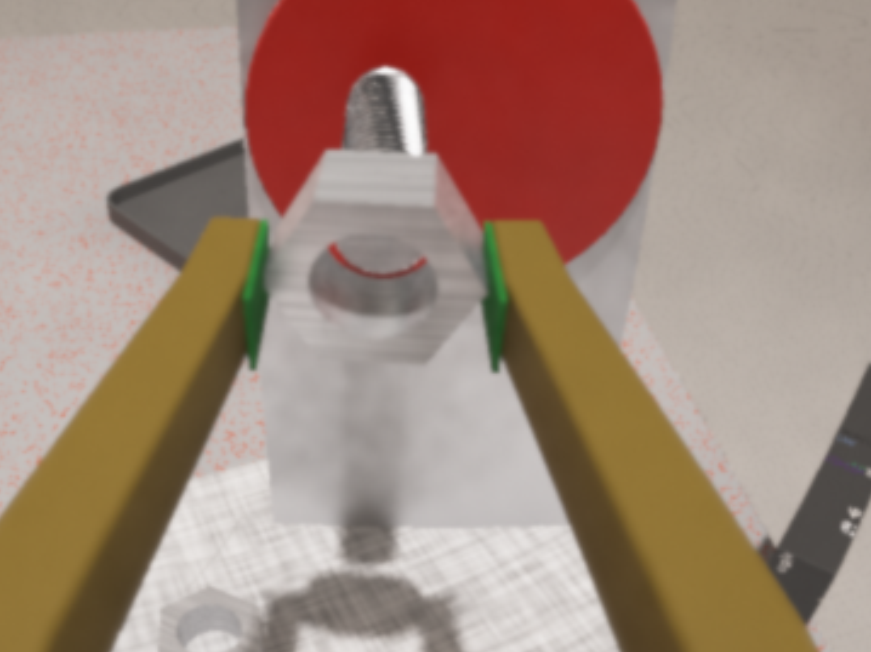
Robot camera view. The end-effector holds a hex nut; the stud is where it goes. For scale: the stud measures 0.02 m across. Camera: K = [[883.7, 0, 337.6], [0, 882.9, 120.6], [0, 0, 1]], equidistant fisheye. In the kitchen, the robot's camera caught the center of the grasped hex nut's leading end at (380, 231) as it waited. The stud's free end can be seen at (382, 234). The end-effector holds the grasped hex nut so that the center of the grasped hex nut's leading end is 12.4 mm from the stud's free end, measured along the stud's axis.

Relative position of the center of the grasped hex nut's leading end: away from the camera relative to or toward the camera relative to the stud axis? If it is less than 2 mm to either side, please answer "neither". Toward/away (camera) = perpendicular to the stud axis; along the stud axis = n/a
toward
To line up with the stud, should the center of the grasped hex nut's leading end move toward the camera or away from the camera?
away
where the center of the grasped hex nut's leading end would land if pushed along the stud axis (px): (381, 197)
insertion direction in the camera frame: [0.06, -0.41, 0.91]
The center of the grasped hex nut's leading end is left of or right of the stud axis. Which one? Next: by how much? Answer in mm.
0.4 mm left
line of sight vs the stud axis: 31 degrees
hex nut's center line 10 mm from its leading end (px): (376, 263)
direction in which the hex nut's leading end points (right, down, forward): [0.12, -0.43, 0.89]
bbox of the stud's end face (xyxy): [336, 193, 429, 272]
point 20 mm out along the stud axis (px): (381, 293)
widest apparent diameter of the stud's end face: 93 px
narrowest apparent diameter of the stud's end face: 79 px
